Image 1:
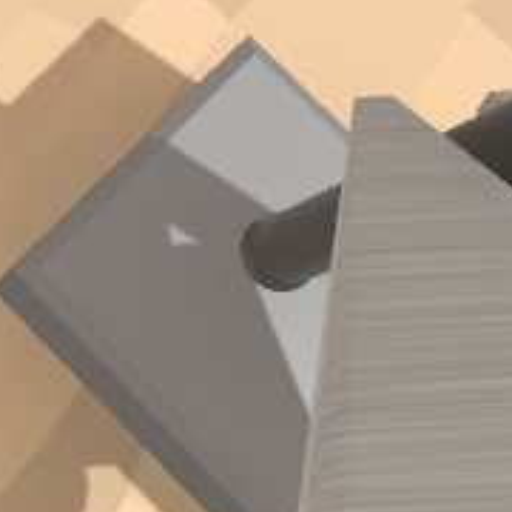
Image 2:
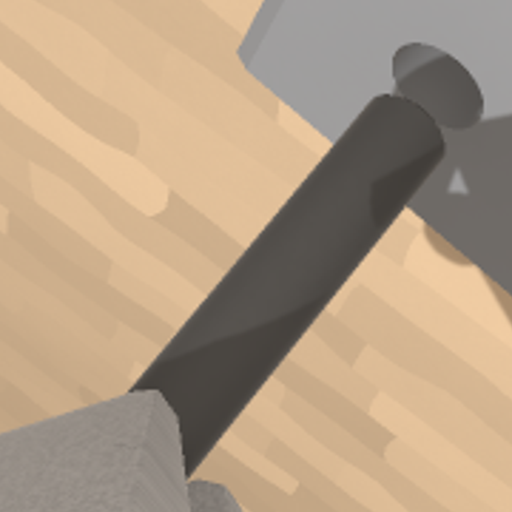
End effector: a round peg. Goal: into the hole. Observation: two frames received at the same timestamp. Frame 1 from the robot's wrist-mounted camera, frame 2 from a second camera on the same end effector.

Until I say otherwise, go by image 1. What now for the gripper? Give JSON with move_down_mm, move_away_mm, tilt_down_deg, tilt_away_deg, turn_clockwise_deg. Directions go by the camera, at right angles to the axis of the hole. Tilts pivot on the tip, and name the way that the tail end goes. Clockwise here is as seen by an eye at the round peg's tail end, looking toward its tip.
{"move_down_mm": 0.1, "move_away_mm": 0.3, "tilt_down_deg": 0, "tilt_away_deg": 0, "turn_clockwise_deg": 0}
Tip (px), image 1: (288, 247)
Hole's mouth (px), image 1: (279, 251)
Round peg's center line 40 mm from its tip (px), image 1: (478, 172)
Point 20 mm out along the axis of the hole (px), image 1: (353, 224)
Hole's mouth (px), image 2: (437, 87)
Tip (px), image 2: (409, 127)
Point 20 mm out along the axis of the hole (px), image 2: (267, 296)
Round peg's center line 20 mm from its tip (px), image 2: (235, 340)
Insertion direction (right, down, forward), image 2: [0.59, -0.76, 0.29]
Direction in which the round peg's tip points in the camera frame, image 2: [0.59, -0.76, 0.28]
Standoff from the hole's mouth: 3.7 mm
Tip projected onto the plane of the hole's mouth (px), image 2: (438, 90)
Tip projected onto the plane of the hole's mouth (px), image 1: (276, 252)
